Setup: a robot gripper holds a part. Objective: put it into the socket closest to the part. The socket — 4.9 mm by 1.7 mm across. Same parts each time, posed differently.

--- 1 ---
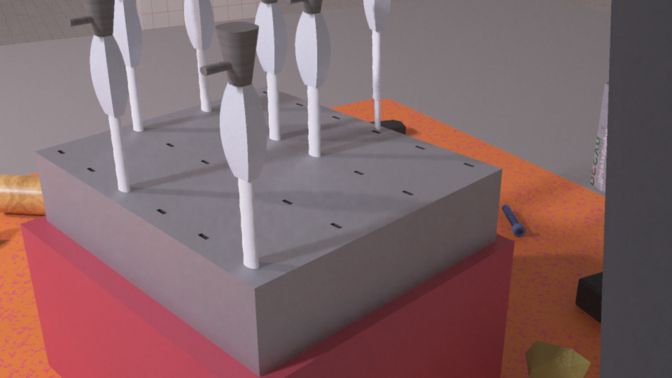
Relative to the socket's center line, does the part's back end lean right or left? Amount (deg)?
Left, 1°
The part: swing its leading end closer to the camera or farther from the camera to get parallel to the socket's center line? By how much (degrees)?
Farther, 2°
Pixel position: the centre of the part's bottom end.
[377, 128]
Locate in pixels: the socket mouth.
[376, 131]
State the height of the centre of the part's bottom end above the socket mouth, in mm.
1.3 mm

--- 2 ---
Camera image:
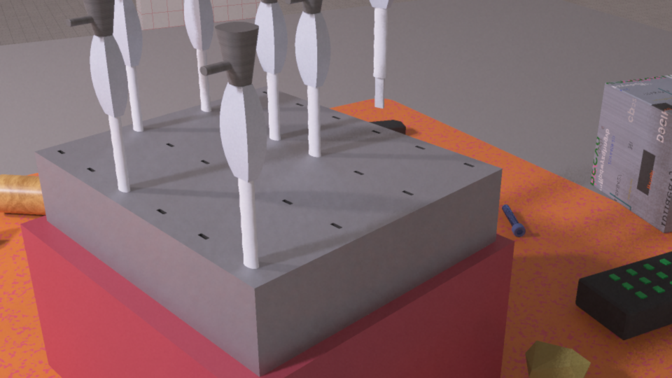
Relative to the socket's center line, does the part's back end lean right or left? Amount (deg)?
0°
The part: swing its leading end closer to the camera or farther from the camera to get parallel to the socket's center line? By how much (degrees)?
0°
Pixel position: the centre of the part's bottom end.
[379, 107]
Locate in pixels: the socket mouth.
[376, 131]
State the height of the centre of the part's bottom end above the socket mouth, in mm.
11.0 mm

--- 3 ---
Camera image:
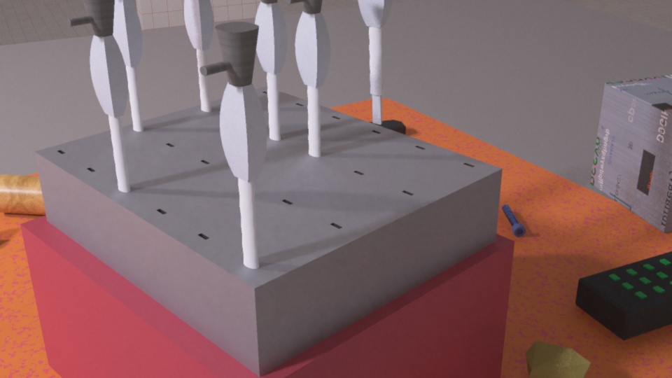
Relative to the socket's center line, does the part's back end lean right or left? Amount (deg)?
Left, 2°
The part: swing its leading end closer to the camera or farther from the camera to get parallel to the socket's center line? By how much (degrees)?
Closer, 2°
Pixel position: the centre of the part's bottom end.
[377, 123]
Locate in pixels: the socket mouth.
[376, 131]
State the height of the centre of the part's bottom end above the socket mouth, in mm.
3.6 mm

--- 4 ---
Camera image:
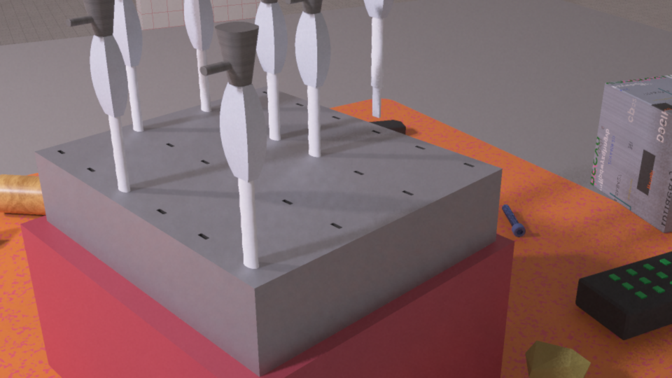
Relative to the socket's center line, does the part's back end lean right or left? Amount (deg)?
0°
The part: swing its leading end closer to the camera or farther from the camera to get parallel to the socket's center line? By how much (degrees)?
0°
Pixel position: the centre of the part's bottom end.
[376, 116]
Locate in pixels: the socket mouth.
[376, 131]
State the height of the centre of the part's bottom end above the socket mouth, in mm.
7.3 mm

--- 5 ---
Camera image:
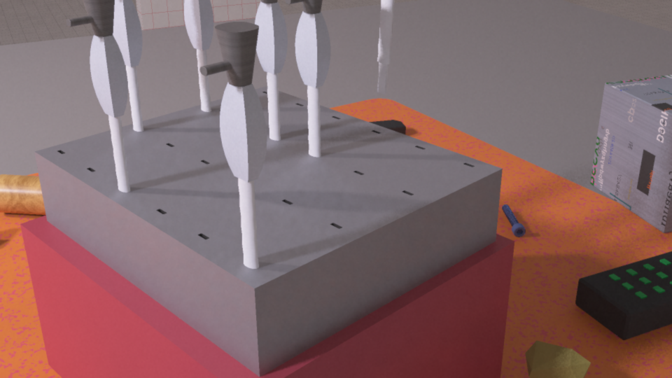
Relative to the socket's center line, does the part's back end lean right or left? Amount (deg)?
Right, 2°
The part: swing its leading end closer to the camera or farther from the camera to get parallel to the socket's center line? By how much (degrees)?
Closer, 4°
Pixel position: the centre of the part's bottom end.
[381, 92]
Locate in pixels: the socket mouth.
[376, 131]
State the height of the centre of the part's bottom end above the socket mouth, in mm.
19.3 mm

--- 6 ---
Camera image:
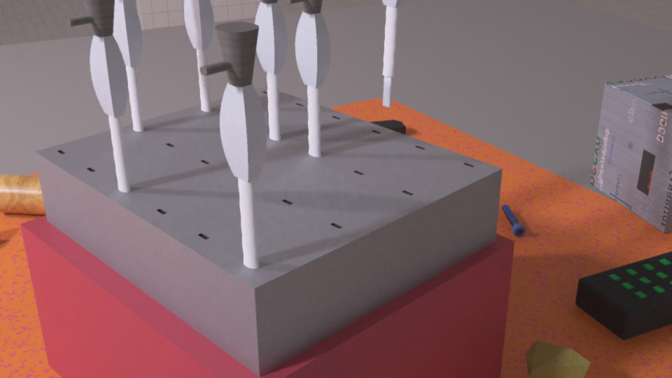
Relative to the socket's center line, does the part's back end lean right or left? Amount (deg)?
Right, 2°
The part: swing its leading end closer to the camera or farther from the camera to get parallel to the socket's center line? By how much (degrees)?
Farther, 3°
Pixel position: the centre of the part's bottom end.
[386, 106]
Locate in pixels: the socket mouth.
[376, 131]
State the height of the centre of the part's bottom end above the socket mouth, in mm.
10.6 mm

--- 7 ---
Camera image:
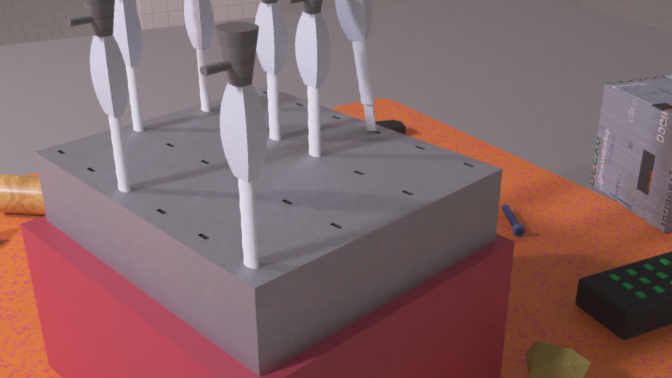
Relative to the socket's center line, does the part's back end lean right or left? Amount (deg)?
Left, 8°
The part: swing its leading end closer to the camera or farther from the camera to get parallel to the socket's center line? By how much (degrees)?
Closer, 9°
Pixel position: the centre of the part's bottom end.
[372, 130]
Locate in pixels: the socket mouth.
[376, 131]
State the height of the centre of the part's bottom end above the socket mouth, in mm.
0.4 mm

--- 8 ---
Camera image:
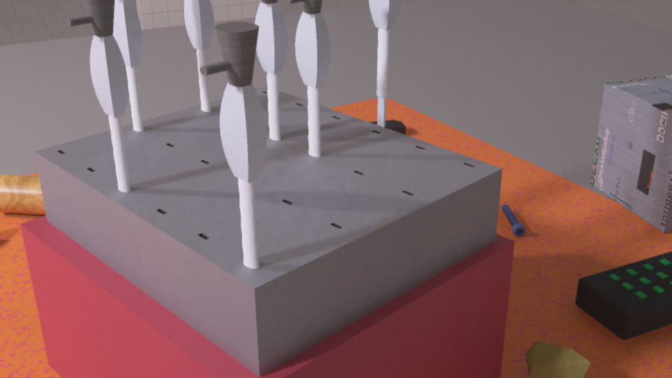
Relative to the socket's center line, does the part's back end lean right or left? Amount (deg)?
Right, 1°
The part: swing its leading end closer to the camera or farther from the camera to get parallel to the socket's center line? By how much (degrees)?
0°
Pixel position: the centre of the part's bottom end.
[381, 125]
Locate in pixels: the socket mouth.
[376, 131]
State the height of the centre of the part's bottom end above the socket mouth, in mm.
2.0 mm
